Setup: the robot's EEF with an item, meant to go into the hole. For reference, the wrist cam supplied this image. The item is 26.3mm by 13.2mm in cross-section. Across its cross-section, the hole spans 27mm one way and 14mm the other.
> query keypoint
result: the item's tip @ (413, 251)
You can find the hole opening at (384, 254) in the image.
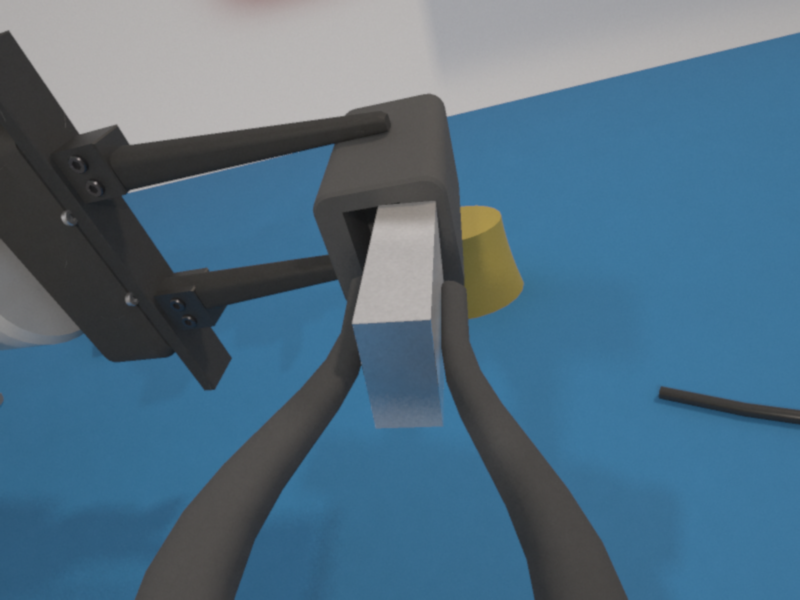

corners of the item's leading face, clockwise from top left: (378, 205), (435, 200), (444, 293), (393, 297)
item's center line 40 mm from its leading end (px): (402, 363)
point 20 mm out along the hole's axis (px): (377, 306)
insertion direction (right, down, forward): [0.05, -0.64, 0.77]
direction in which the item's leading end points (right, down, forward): [0.07, -0.59, 0.80]
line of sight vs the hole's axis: 35°
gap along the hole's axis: 1.0 mm
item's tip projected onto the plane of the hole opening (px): (413, 249)
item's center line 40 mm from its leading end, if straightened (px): (405, 373)
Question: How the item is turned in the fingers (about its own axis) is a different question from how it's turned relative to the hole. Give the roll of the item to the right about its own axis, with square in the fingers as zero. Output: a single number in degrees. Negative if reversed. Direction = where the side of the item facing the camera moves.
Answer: -10
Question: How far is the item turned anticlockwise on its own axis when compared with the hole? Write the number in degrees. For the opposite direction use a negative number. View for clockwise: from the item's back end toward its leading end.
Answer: -6
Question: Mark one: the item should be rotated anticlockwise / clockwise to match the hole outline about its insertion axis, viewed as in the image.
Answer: anticlockwise
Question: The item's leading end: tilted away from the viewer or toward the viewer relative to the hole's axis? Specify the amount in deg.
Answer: away, 3°
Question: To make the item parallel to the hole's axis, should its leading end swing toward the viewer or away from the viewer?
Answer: toward
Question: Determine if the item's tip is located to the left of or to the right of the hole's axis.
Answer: right
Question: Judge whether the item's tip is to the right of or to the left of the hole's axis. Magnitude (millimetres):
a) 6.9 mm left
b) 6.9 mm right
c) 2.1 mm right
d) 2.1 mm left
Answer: b
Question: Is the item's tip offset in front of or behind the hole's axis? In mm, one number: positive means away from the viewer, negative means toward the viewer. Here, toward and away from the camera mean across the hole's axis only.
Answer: -2.3
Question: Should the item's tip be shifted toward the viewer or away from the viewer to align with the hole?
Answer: away
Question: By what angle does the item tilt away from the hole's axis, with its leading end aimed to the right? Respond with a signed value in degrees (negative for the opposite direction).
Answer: 1
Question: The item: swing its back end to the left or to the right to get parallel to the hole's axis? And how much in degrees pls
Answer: right, 1°
